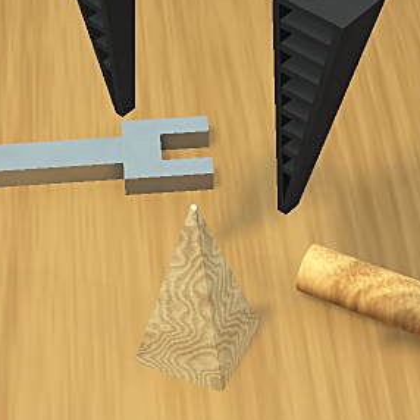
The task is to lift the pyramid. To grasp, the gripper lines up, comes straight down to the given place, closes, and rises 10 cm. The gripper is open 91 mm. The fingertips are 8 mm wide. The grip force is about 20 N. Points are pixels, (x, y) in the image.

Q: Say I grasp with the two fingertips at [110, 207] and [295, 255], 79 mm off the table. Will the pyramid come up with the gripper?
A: Yes.
